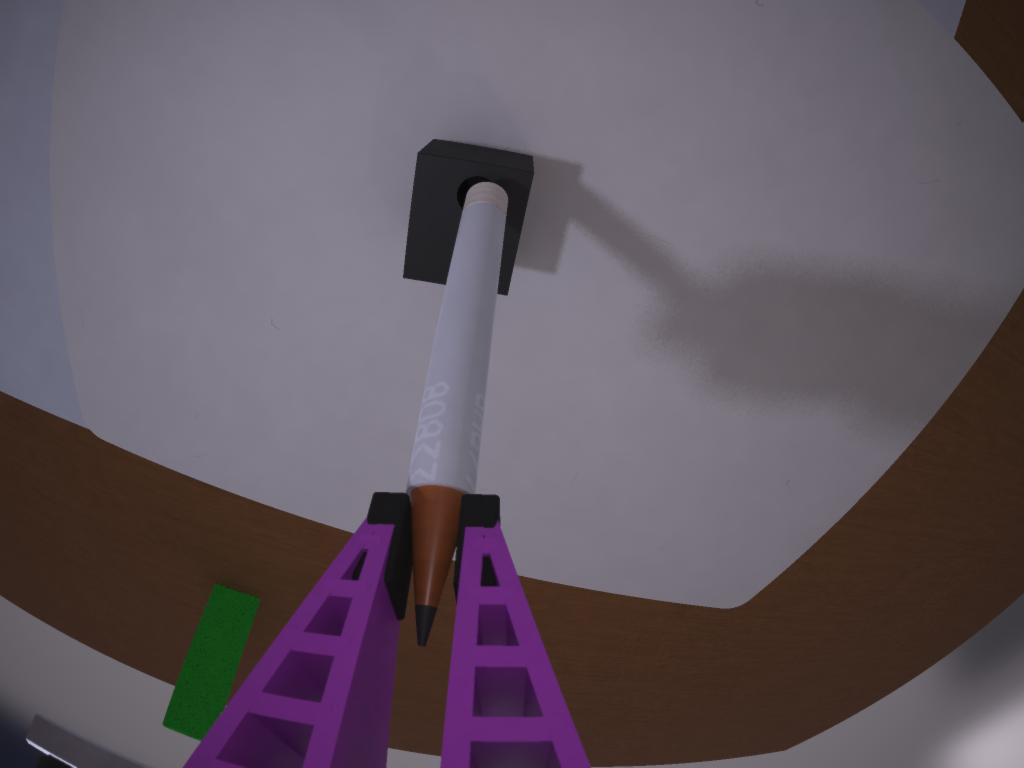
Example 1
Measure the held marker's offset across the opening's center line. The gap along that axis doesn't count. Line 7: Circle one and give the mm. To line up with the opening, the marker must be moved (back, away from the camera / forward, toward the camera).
Back, away from the camera, 2.3 mm
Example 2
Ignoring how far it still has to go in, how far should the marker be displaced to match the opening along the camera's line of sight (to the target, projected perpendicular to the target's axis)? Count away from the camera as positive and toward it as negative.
+2.3 mm
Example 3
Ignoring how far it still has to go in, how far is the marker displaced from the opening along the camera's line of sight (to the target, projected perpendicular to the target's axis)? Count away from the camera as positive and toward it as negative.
-2.3 mm
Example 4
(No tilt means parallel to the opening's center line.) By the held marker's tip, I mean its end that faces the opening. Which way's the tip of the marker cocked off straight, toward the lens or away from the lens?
Toward
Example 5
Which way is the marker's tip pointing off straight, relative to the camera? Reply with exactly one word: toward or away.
toward
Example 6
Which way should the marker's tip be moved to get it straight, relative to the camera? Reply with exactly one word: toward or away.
away
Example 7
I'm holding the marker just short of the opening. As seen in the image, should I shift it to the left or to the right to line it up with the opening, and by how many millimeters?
To the left, 3.5 mm
